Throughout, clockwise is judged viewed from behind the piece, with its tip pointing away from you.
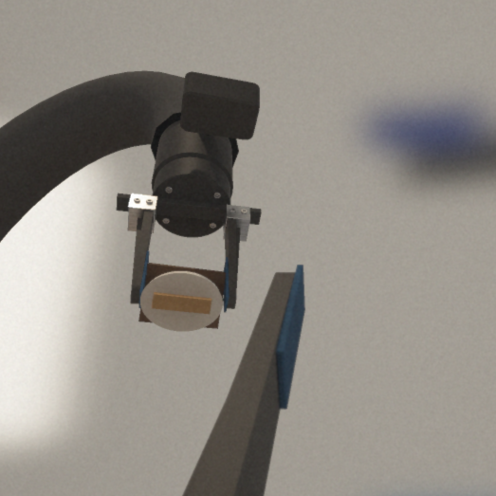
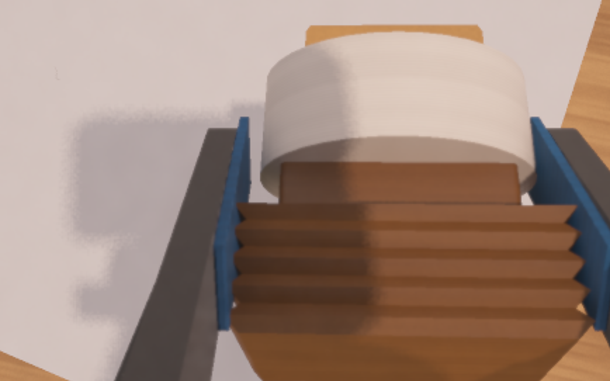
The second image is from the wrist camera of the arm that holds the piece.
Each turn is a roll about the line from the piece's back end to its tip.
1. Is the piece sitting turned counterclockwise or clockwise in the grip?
Counterclockwise
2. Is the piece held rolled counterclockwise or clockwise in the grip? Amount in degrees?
Counterclockwise, 3 deg
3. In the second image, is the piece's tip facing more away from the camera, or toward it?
Away
